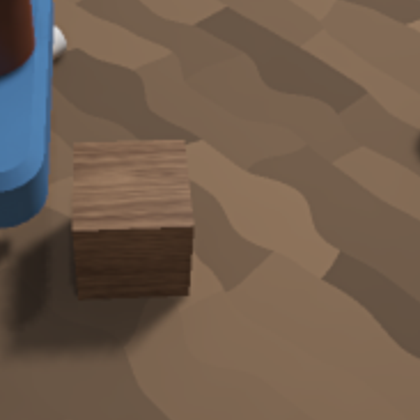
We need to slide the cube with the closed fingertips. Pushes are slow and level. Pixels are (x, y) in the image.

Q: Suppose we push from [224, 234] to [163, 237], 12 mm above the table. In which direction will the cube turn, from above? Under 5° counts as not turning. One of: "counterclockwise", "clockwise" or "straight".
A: straight
